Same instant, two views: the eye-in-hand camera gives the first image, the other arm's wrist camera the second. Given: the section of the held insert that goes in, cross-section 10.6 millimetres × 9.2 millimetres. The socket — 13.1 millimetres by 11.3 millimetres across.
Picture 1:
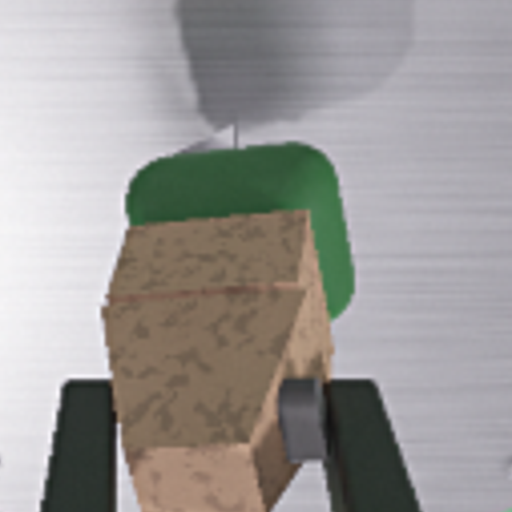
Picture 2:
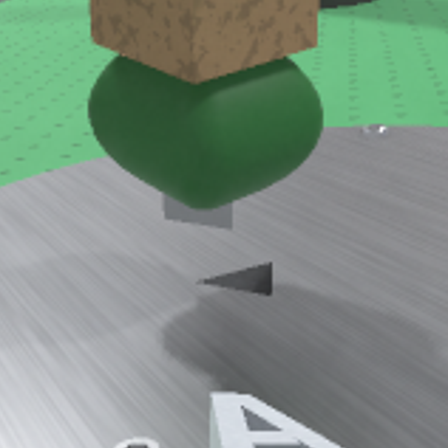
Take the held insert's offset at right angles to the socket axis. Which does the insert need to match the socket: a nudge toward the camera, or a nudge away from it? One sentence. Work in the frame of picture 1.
It needs a nudge away from the camera.
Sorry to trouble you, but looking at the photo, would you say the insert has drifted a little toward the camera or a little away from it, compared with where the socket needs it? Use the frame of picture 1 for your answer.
toward
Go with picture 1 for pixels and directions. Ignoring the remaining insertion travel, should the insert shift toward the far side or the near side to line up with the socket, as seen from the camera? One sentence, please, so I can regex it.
It should shift toward the far side.
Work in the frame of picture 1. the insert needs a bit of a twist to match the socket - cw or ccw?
cw
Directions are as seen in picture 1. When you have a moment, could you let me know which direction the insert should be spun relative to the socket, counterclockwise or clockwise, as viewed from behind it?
Clockwise
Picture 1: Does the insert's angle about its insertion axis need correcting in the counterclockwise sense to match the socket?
No.
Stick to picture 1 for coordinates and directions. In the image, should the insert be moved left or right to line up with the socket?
Left
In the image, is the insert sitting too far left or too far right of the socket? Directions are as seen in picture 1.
Right
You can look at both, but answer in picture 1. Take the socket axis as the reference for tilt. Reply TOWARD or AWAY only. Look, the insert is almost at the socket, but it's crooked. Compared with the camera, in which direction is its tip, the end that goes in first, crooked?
AWAY
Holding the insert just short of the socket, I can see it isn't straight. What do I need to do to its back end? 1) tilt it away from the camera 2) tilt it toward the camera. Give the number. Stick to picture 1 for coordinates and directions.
1
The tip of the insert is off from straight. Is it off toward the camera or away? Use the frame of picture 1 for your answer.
away
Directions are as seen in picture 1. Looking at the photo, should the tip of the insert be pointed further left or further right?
It should be pointed further left.
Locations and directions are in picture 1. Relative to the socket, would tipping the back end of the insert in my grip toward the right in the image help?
Yes
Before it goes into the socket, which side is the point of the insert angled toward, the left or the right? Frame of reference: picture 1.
It's angled toward the right.
